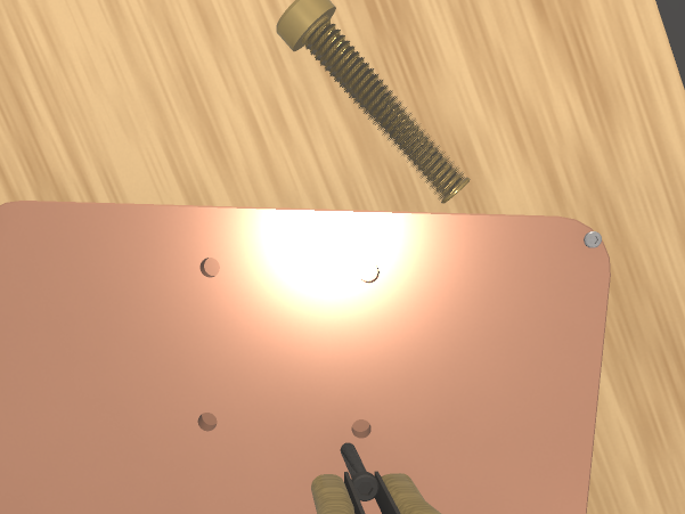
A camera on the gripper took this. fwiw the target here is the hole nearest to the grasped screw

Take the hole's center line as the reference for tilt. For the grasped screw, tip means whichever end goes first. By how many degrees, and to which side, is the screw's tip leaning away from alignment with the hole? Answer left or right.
6 degrees, left

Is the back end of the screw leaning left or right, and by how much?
Right, 6°

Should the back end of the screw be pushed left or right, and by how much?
Left, 6°

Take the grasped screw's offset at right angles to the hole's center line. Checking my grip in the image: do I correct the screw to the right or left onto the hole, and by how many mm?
Right, 4 mm

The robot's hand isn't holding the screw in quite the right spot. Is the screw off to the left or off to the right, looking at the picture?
It's off to the left.

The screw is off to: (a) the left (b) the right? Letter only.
a

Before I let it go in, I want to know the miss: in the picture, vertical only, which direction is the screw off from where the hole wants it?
Down

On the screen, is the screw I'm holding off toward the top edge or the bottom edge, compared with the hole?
bottom
